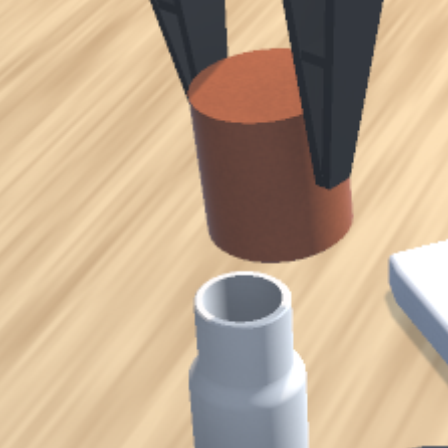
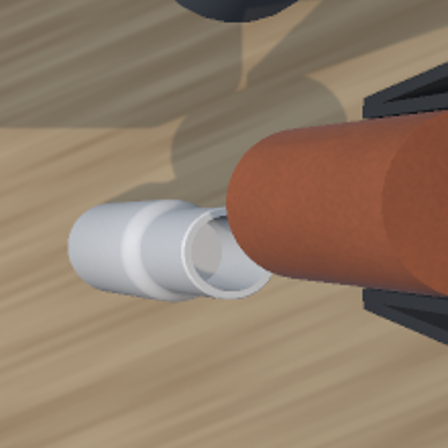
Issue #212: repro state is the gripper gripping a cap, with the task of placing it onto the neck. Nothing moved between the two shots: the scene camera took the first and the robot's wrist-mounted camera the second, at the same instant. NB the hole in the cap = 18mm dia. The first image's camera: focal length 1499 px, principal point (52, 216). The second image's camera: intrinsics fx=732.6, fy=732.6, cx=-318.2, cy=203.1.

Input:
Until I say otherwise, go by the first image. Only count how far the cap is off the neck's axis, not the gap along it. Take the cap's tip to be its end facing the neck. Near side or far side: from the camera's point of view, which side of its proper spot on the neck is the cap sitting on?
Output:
Near side

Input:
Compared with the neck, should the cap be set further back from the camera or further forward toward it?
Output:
Further back

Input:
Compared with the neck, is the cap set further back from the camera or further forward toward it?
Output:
Further forward

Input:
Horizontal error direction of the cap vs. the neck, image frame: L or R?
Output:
R

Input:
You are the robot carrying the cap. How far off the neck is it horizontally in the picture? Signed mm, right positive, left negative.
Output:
+6.7 mm

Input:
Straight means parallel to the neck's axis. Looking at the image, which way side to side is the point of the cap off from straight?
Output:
Right

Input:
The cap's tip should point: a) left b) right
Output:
a

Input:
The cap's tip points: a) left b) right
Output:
b
